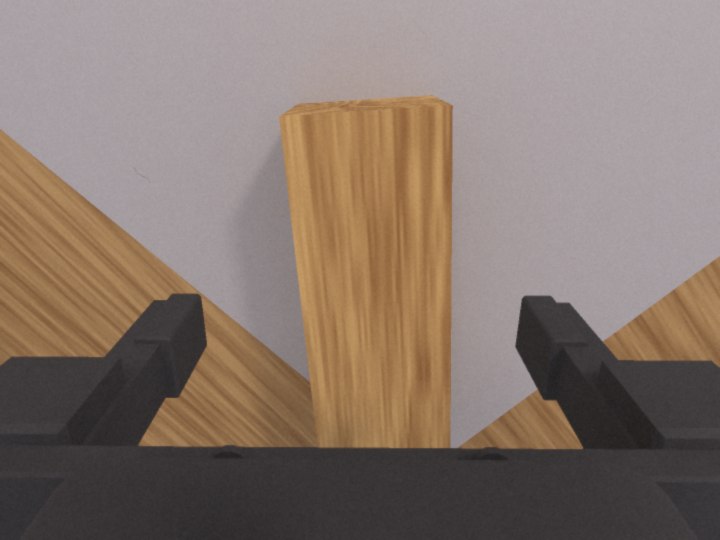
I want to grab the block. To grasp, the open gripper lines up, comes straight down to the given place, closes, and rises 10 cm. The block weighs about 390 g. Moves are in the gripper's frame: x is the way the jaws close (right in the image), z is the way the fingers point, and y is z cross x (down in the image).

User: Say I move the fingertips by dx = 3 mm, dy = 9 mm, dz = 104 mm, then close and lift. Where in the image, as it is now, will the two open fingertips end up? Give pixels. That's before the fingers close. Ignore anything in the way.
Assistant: (281, 227) and (456, 228)

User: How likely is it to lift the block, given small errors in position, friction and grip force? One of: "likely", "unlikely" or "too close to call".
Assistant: likely
